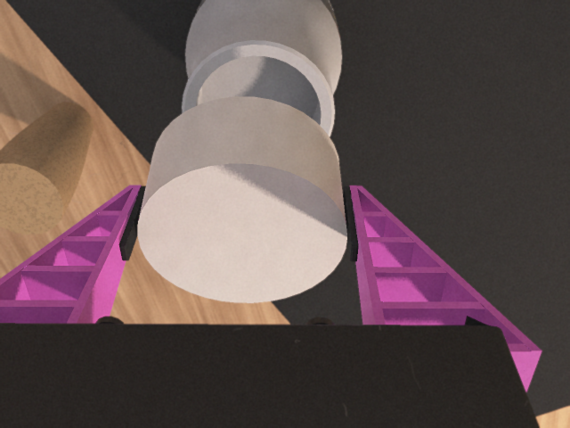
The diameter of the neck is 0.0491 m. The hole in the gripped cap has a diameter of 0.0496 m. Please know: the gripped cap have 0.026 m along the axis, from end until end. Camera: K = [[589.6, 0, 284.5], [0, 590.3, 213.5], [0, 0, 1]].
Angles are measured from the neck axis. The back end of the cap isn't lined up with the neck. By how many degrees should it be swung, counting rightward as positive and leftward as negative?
-2°

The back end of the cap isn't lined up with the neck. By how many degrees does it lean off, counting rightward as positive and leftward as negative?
+2°

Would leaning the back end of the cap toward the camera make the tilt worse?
No

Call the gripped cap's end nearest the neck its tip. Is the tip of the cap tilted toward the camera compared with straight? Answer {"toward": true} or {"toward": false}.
{"toward": true}

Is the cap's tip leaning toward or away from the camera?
It's leaning toward the camera.

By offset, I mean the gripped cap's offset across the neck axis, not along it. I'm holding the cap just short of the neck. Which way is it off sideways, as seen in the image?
Left.

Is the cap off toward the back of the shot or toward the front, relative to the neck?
Toward the back
